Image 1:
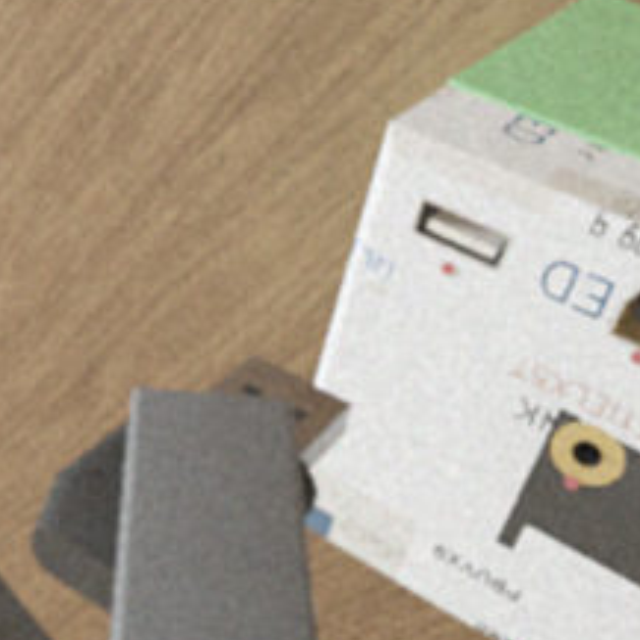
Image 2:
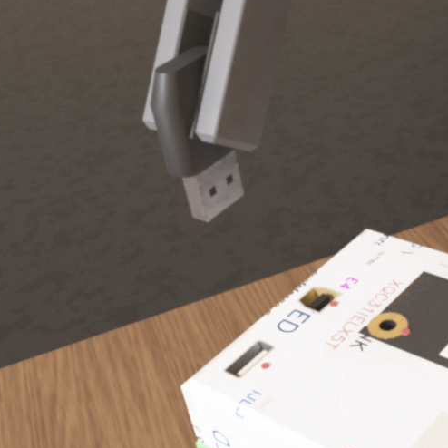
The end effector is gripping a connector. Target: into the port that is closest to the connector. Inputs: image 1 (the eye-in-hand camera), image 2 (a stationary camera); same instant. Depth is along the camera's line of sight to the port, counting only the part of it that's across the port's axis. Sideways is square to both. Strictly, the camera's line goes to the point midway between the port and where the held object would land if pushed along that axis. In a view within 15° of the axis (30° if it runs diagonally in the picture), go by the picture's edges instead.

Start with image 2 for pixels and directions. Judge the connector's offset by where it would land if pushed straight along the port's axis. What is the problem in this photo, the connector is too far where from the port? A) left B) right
B
